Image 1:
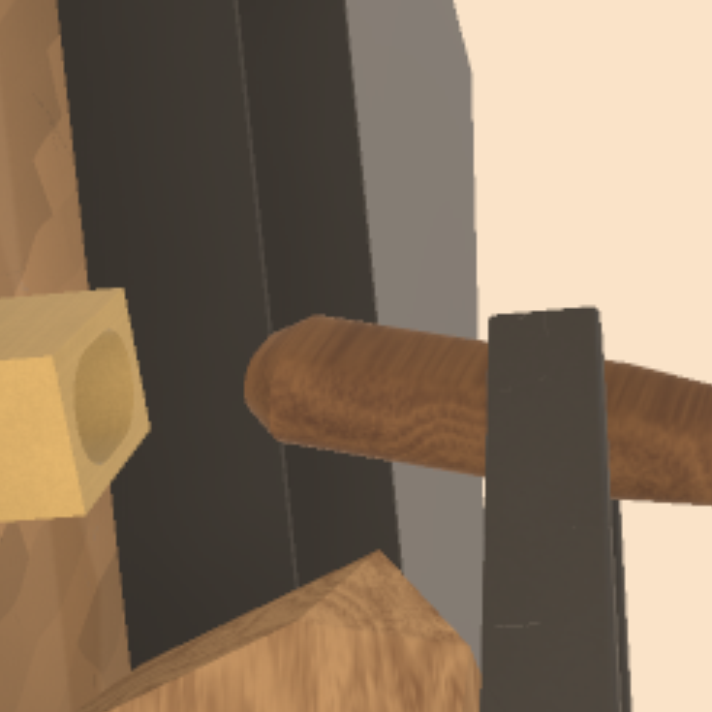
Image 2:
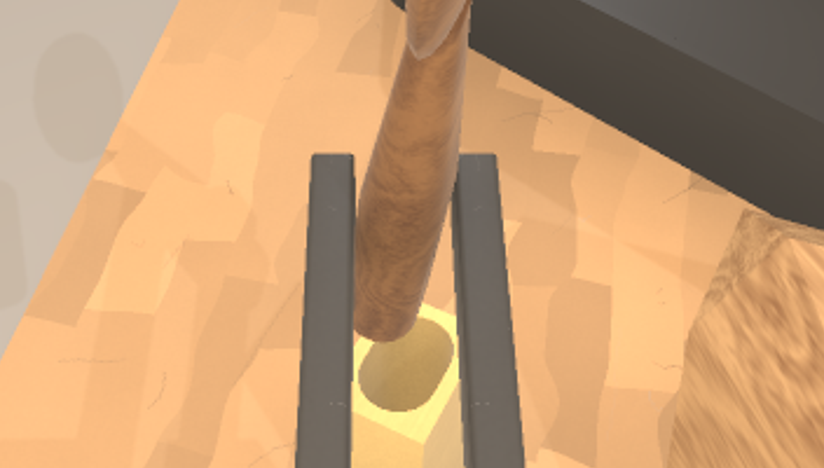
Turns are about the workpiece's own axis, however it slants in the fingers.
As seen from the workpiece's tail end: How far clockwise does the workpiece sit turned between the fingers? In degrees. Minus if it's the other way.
18
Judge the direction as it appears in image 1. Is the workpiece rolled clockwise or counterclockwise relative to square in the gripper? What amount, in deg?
Clockwise, 18 degrees
